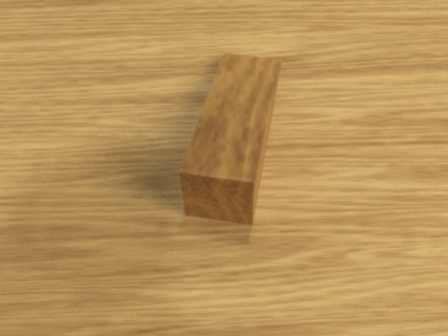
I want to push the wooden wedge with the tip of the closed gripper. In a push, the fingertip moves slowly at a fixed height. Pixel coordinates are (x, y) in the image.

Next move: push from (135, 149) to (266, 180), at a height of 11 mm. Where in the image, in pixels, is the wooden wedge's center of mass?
(231, 142)

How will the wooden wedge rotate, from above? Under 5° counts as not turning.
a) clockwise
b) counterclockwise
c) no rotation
b
